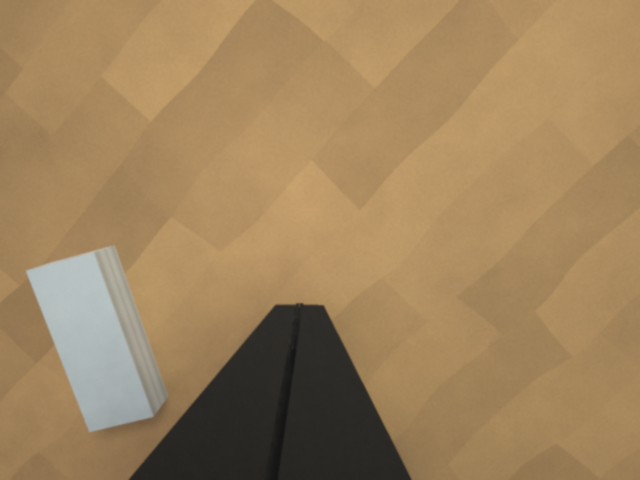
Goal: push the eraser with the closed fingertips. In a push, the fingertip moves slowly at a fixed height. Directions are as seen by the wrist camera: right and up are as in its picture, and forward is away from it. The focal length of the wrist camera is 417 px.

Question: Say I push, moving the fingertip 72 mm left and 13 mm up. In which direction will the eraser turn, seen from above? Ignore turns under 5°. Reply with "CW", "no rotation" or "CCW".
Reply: CCW
